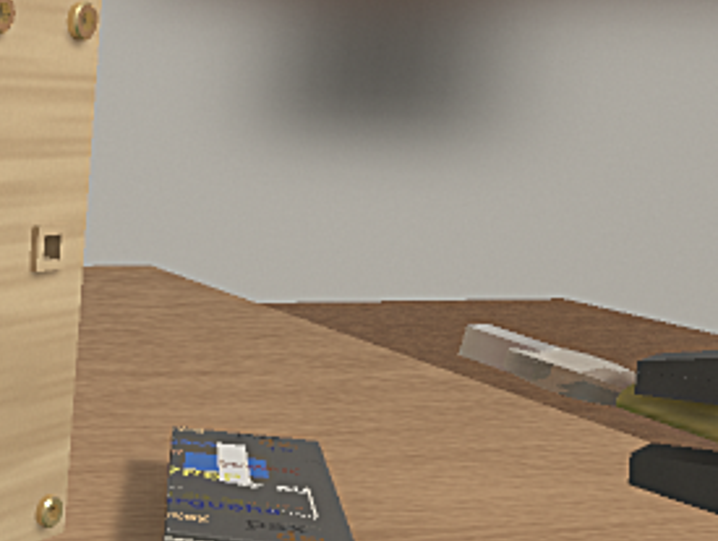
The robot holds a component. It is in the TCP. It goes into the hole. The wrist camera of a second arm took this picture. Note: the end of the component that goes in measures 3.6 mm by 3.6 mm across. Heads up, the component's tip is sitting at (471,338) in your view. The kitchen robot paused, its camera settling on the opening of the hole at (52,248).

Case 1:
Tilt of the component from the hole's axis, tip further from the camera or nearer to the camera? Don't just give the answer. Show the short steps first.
If it were straight, the component would be seen about 71° from end-on
It's seen about 63° from end-on
Its tail end leans 71 - 63 = 8° nearer to the camera, so its tip points further from the camera
Answer: further
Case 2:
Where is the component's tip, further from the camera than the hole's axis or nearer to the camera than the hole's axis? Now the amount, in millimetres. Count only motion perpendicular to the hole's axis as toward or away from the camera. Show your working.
Tip at (471,338), hole at (52,248)
Gap along the axis ≈ 64.4 mm
Pushed straight in, it lands at (48,266)
Its miss has a component of 0.8 px nearer to the camera
Scale that way ≈ 3.92 px/mm
Offset = 0.8 / 3.92 = 0.2 mm
Answer: nearer, 0.2 mm
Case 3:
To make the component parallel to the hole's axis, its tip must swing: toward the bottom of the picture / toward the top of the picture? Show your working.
Tip at (471,338)
20 mm back along its center line: (650,400)
If it were straight, that would be at (670,372)
The difference has a component of 30.1 px toward the bottom of the picture
At about 9.6 px/mm, that's 30.1 / 9.6 = 3.1 mm
Its tail end leans asin(3.1 / 20) = 9° that way, so its tip points toward the top of the picture
Answer: down
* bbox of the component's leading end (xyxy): [458, 323, 484, 354]
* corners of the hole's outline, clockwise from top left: (44,235), (61,234), (59,259), (43,261)
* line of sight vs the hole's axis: 52 degrees
